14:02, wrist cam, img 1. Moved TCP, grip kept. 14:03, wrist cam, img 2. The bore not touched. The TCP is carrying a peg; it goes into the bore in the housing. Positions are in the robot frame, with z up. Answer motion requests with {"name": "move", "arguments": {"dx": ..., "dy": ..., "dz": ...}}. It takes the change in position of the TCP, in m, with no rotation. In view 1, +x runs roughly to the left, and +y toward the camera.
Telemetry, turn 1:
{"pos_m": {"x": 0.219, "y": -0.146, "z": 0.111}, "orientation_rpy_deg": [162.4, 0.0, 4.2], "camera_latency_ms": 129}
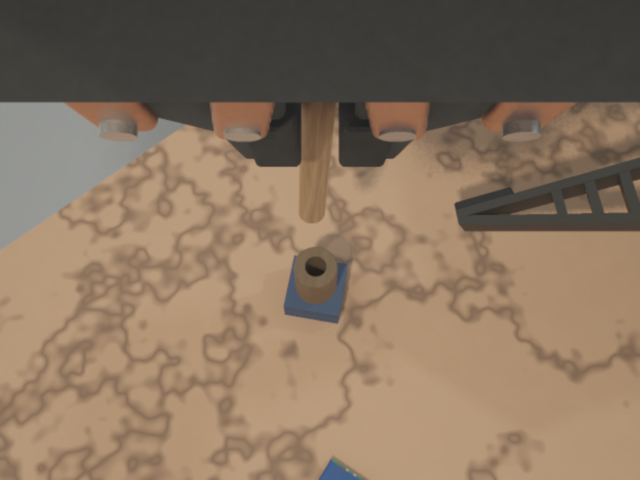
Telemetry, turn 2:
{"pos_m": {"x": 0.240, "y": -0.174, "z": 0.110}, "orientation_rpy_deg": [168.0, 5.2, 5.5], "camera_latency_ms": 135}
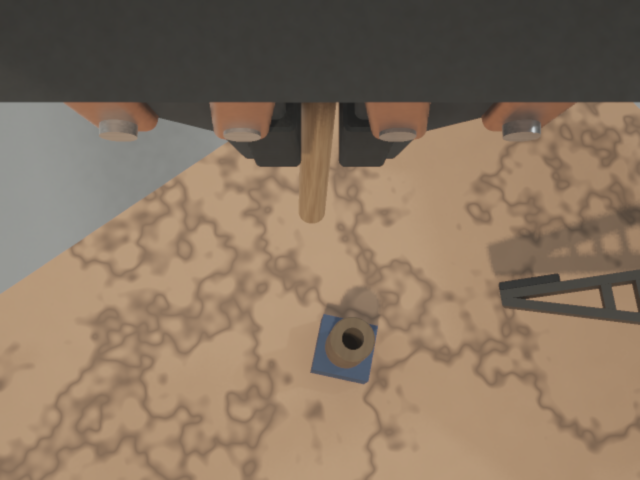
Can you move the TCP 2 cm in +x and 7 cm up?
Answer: {"name": "move", "arguments": {"dx": 0.020, "dy": 0.000, "dz": 0.070}}
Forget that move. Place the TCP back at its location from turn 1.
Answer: {"name": "move", "arguments": {"dx": -0.021, "dy": 0.028, "dz": 0.001}}
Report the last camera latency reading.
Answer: 135 ms
